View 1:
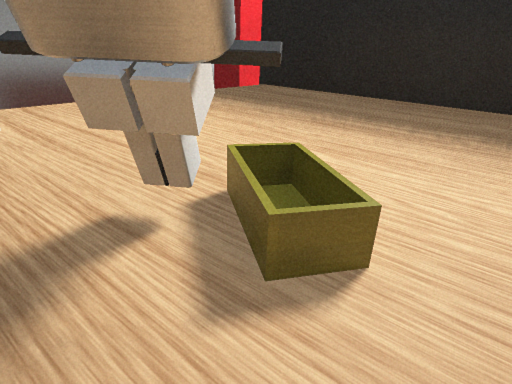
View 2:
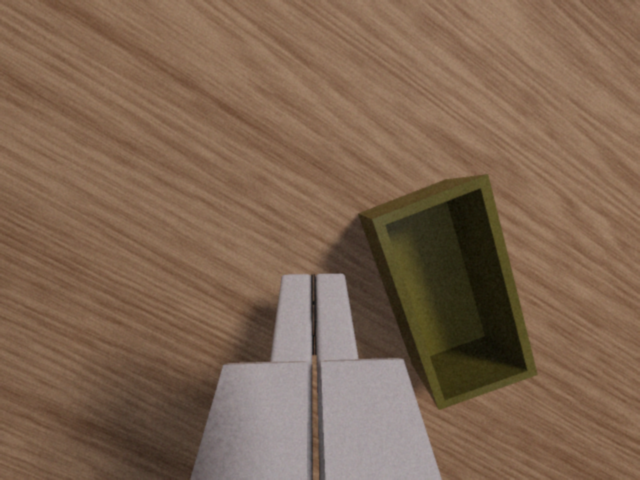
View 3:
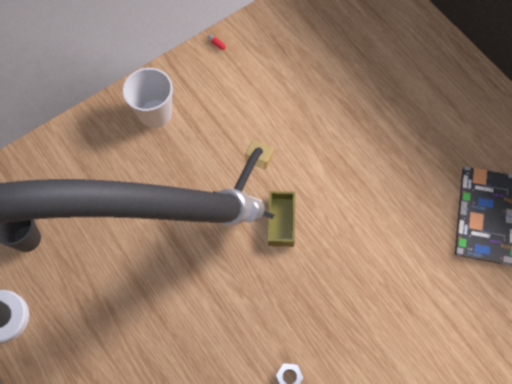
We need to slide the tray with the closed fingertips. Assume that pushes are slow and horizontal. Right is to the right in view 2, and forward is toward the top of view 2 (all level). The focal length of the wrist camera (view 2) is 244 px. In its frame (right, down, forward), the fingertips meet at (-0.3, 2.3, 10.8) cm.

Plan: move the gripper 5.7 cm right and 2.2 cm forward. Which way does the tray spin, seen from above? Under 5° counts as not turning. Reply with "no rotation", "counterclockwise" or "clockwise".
clockwise
